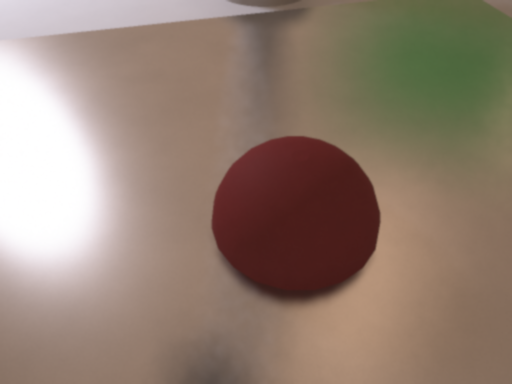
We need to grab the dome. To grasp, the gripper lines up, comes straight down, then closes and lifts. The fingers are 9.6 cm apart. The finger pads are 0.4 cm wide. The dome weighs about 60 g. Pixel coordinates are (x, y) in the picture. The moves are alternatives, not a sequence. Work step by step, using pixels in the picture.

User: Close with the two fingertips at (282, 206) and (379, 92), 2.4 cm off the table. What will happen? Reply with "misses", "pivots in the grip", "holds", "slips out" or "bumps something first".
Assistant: Way in: a finger hits the dome at (281, 191).
Answer: bumps something first

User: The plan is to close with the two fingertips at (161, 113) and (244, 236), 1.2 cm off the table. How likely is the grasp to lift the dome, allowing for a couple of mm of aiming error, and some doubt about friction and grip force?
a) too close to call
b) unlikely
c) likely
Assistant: Way in: a finger hits the dome at (248, 214).
Answer: b
